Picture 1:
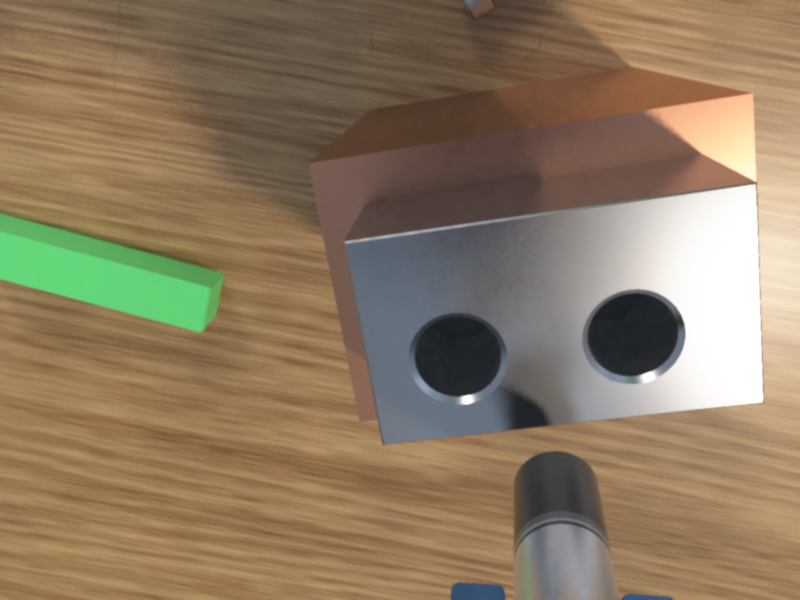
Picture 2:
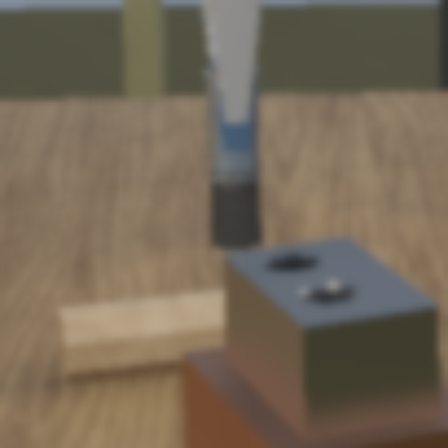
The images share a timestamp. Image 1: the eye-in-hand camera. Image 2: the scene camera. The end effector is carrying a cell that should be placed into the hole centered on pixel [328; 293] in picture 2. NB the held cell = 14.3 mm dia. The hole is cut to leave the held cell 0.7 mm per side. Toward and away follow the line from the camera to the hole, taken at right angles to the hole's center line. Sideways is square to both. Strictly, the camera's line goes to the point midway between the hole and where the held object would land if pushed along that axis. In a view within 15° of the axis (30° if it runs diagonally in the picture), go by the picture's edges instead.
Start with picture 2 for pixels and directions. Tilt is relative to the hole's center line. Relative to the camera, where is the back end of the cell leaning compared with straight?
Away from the camera

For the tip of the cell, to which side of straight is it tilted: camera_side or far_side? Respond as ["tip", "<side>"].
["tip", "camera_side"]

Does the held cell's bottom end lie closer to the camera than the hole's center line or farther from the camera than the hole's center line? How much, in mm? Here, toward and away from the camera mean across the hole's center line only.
Farther, 9 mm

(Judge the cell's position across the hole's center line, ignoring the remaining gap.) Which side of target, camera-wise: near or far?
Far.
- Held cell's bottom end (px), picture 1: [555, 487]
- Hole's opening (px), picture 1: [633, 337]
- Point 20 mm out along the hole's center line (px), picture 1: [659, 384]
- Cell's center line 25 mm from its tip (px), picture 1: [564, 579]
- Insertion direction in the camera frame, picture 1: [0.07, -0.32, 0.95]
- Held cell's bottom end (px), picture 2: [237, 244]
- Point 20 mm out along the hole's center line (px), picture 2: [327, 225]
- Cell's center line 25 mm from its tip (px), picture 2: [234, 157]
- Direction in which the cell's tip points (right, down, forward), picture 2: [0.00, 0.98, 0.18]
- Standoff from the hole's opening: 12 mm
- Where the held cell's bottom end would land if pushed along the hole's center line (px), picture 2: [238, 286]
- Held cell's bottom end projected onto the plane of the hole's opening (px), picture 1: [548, 452]

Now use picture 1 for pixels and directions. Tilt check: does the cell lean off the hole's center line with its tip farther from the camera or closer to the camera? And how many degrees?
Farther, 1 degree

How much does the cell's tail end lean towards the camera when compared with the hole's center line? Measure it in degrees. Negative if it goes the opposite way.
1
